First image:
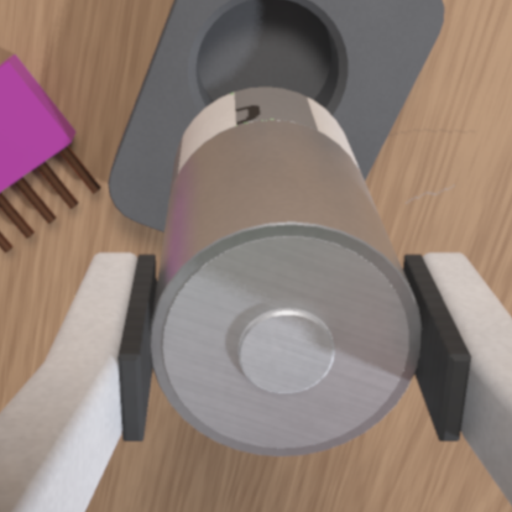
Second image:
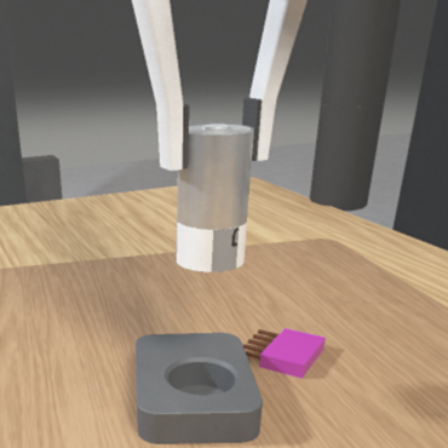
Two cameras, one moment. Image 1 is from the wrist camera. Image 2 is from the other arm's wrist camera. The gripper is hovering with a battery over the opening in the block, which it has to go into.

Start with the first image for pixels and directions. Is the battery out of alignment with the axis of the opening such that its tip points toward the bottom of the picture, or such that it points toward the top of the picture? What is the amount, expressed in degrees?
0°

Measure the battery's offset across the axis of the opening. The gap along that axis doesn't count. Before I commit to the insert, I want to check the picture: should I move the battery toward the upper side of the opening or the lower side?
Move it toward the upper side in the picture.

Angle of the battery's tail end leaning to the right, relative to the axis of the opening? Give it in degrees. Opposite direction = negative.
-1

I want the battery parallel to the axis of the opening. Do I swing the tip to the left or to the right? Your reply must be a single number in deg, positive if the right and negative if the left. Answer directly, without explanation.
-1
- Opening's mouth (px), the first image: (268, 72)
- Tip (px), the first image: (263, 174)
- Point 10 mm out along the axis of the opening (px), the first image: (270, 82)
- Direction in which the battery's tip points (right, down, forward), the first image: [0.00, -0.42, 0.91]
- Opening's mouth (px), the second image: (201, 375)
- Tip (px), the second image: (209, 260)
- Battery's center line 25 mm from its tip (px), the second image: (212, 210)
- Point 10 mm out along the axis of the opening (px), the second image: (202, 358)
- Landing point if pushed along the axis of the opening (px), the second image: (205, 369)
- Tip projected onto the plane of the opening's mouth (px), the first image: (249, 90)

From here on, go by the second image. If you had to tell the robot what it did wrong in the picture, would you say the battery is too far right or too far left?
I'd say it's too far right.

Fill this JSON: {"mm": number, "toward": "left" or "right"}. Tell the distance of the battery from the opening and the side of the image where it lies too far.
{"mm": 2, "toward": "right"}
